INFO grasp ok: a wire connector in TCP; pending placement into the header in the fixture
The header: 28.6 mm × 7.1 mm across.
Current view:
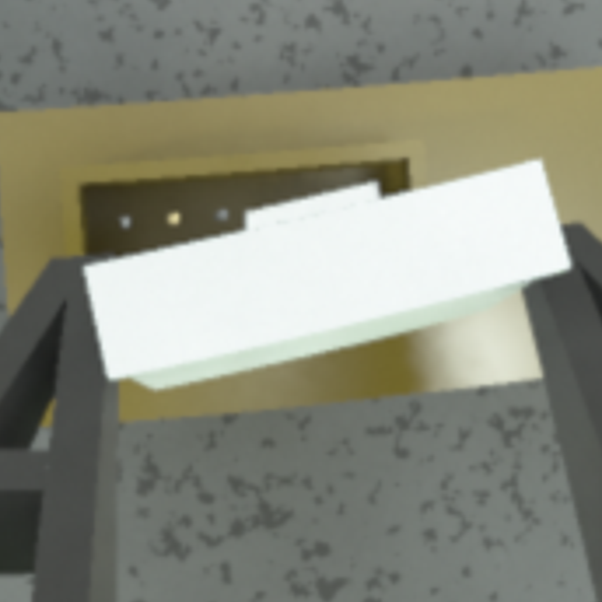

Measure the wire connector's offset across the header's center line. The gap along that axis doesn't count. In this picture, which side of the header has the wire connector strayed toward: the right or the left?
It has strayed toward the right.

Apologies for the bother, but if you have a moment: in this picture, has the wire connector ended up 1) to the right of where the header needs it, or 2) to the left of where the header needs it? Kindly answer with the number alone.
1

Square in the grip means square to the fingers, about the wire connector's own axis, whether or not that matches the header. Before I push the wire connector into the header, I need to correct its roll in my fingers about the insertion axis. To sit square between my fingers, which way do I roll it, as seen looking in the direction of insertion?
Clockwise

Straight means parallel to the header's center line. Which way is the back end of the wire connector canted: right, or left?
It's canted left.

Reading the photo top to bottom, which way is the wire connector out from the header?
Toward the bottom

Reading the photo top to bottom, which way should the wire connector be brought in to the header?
Toward the top

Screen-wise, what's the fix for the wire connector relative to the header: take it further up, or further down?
Take it further up on the screen.

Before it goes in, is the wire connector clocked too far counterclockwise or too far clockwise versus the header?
counterclockwise

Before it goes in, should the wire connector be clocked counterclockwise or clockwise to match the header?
clockwise

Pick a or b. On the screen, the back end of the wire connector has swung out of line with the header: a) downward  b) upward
b
